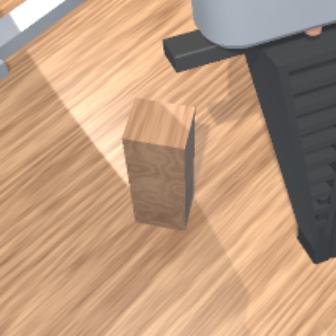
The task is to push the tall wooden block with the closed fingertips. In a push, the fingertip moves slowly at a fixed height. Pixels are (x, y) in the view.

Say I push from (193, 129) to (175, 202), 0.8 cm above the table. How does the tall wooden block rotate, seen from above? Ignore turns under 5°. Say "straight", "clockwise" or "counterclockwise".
clockwise
